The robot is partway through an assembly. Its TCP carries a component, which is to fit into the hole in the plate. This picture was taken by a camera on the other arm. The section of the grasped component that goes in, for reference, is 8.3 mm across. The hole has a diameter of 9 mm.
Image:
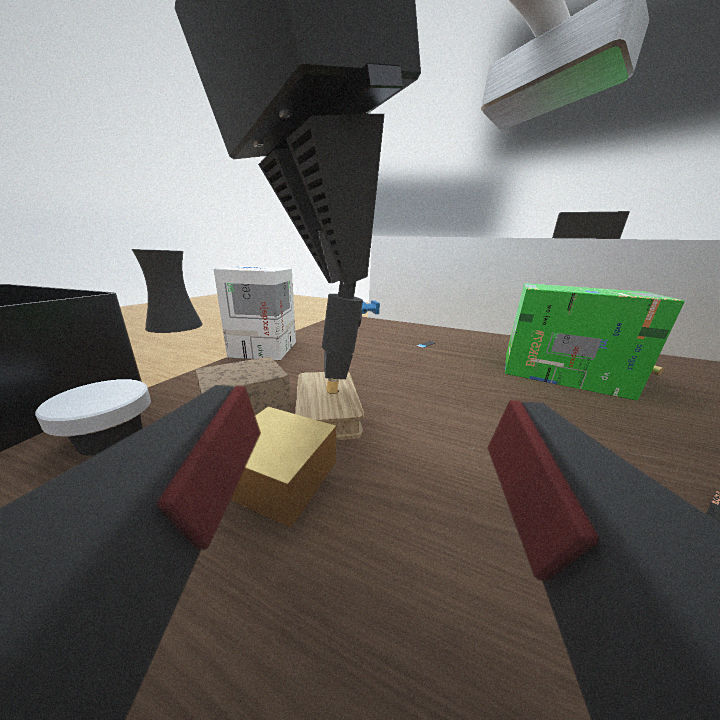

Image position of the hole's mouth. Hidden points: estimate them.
[333, 390]
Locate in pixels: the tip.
[331, 390]
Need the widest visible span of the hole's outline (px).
12
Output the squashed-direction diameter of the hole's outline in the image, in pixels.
6
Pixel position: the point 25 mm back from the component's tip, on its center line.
[336, 358]
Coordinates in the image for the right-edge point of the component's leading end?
[337, 391]
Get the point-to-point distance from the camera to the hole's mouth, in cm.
19.7 cm
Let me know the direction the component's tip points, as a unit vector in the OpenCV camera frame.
[-0.17, 0.92, 0.36]
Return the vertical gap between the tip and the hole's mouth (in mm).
1.1
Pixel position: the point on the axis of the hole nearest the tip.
[333, 389]
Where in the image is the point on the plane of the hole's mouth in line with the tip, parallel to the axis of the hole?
[331, 392]
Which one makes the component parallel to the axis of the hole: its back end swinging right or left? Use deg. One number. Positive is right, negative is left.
-8
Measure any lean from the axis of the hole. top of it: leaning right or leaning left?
right
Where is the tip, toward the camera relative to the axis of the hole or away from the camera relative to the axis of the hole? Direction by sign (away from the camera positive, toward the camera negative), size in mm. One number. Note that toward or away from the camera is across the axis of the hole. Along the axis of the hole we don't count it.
-1.7
